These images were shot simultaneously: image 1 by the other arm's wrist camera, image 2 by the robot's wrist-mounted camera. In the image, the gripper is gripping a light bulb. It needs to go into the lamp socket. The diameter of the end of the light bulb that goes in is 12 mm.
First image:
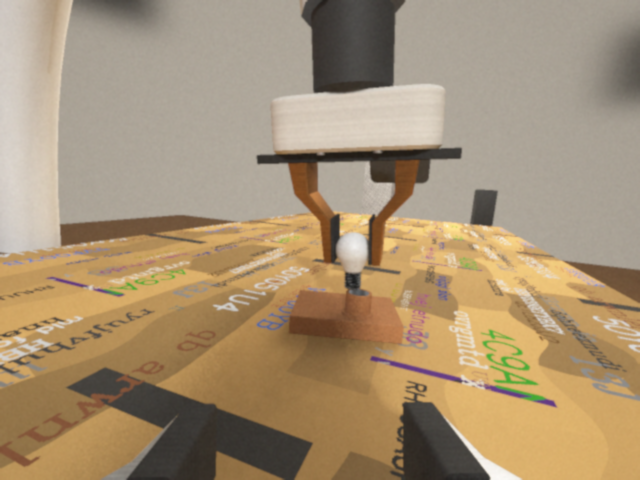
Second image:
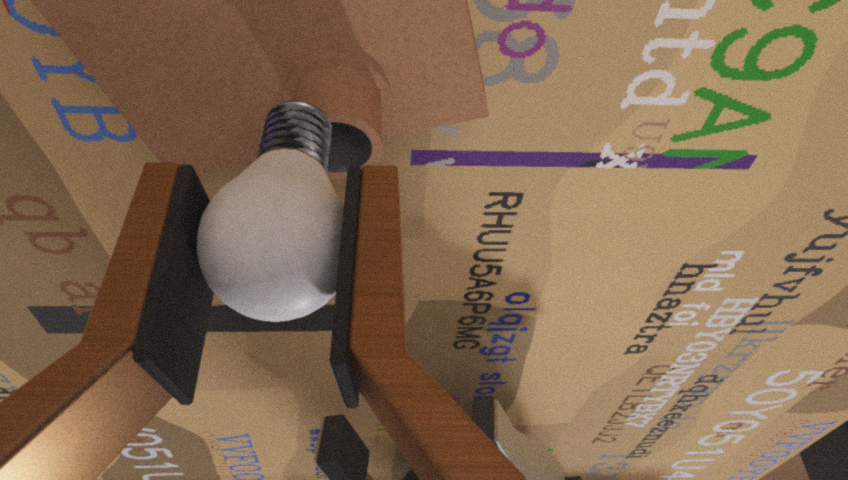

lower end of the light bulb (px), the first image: (352, 287)
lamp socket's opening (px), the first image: (359, 292)
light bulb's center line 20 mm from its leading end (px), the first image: (353, 258)
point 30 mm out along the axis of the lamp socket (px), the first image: (363, 248)
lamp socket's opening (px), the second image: (336, 148)
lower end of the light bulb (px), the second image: (299, 124)
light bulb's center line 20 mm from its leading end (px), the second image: (283, 212)
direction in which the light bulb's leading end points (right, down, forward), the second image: [0.02, -0.80, 0.59]
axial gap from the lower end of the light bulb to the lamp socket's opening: 0.5 mm
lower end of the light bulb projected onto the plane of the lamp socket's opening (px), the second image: (299, 121)
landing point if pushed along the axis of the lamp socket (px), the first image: (352, 288)

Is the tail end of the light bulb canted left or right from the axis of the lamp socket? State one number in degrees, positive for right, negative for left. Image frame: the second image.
-4

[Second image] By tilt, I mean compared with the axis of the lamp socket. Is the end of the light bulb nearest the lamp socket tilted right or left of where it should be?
right

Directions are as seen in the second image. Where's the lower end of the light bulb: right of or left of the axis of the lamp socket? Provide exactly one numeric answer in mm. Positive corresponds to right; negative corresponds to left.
-6.8

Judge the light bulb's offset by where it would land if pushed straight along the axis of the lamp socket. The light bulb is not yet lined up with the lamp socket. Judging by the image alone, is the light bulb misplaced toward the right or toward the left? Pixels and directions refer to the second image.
Toward the left

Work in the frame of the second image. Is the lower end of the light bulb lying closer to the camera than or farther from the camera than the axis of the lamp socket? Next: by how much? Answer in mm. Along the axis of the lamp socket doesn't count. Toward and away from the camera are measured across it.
6.0 mm closer

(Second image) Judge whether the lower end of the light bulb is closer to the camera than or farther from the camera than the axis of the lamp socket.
closer

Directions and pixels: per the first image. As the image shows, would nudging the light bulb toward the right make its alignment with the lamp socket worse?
No
